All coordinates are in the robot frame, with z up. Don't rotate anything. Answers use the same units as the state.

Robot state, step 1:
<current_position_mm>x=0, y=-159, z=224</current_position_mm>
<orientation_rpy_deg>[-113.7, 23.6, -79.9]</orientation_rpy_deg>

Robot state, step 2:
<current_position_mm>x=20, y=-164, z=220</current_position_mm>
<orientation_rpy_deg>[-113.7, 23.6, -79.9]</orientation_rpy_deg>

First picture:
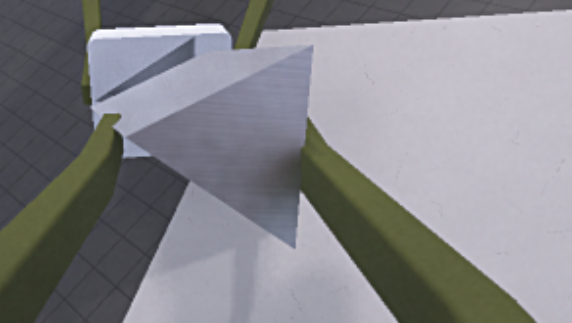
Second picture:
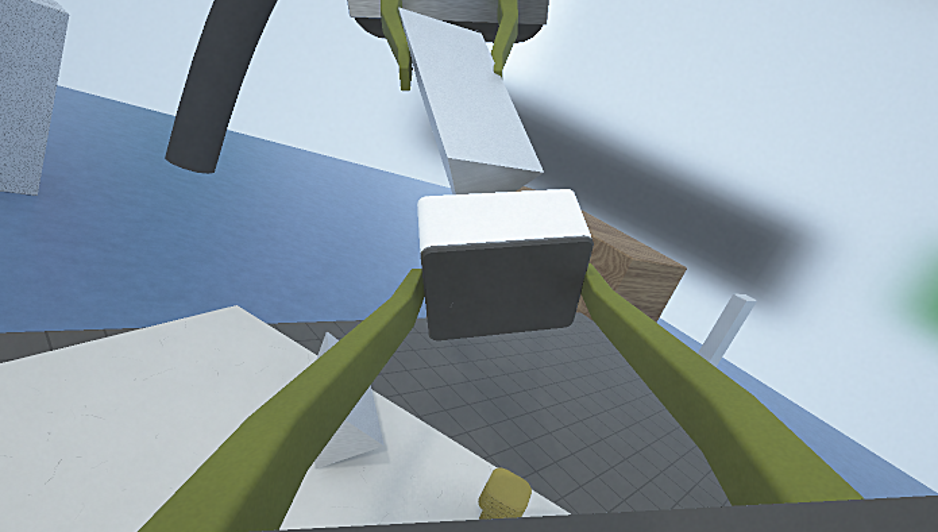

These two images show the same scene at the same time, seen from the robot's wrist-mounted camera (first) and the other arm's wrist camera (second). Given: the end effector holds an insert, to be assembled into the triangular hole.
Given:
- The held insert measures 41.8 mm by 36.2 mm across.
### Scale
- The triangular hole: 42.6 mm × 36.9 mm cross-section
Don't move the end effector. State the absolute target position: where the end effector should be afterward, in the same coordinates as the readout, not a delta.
x=20, y=-164, z=220
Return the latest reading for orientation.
[-113.7, 23.6, -79.9]
